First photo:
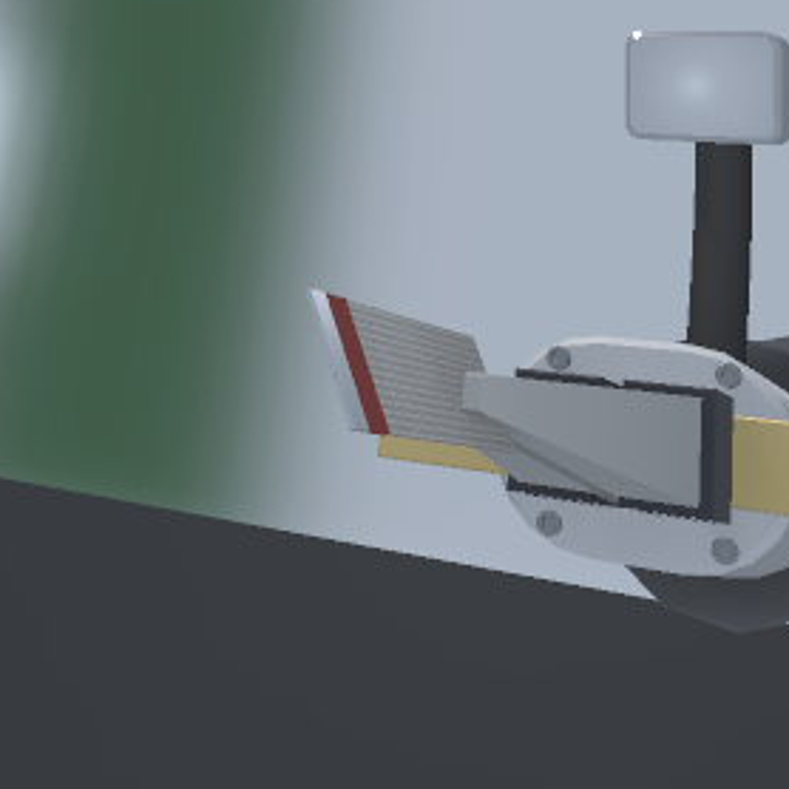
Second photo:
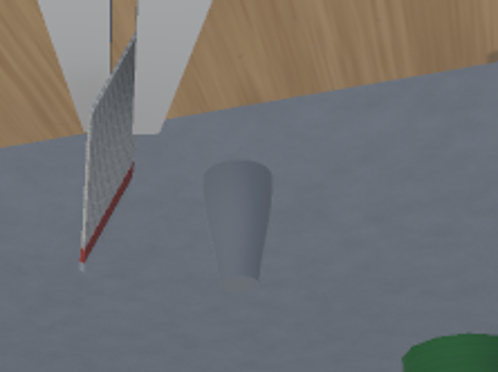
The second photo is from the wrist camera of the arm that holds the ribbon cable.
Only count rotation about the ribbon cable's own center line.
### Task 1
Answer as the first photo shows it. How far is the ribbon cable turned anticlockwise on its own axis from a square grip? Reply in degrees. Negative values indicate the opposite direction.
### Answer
26

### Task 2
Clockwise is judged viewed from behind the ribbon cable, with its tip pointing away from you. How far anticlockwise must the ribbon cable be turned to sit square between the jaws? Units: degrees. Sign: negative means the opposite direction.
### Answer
26
